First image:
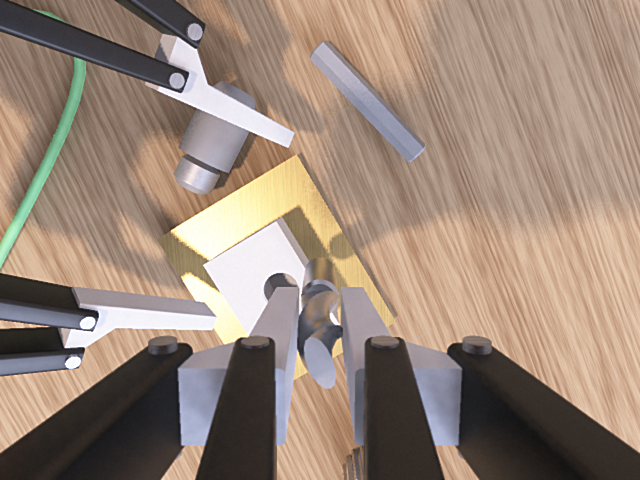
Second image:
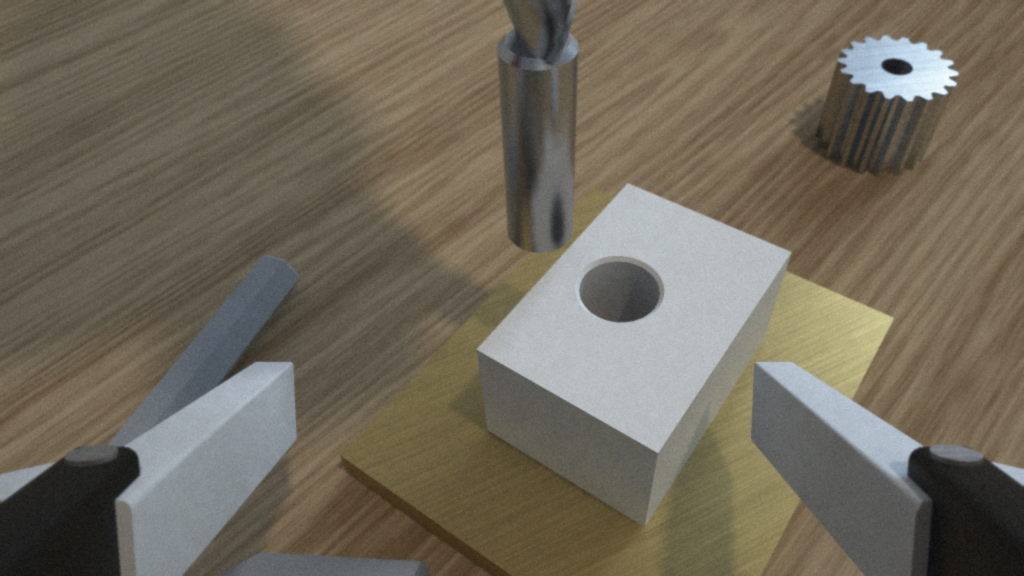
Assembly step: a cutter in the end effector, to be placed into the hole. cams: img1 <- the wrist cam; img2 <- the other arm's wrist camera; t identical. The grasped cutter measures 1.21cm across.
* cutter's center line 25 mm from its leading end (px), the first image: (320, 287)
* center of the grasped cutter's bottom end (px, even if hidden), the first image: (320, 271)
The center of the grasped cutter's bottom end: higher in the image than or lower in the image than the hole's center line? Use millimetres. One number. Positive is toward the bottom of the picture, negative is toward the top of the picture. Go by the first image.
-8
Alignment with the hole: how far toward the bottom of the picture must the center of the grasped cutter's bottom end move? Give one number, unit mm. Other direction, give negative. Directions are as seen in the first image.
8
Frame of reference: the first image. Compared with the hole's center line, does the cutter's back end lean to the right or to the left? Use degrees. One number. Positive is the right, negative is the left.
0
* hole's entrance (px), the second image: (619, 288)
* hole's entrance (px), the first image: (280, 290)
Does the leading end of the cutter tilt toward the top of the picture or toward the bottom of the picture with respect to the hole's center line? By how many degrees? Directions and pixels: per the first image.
1° up
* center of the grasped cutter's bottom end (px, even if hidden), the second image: (540, 233)
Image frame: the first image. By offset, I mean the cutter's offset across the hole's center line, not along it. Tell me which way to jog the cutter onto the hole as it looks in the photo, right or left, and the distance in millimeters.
Left, 16 millimeters
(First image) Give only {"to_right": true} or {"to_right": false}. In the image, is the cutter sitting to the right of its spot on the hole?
{"to_right": true}
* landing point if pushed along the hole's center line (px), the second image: (540, 244)
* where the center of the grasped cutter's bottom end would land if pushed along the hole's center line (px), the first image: (320, 270)
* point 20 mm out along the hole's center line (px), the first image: (276, 303)
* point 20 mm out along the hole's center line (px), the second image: (626, 206)
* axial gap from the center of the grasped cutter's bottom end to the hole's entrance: 3 mm
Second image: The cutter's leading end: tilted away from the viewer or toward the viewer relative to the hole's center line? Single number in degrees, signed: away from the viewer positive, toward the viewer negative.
0
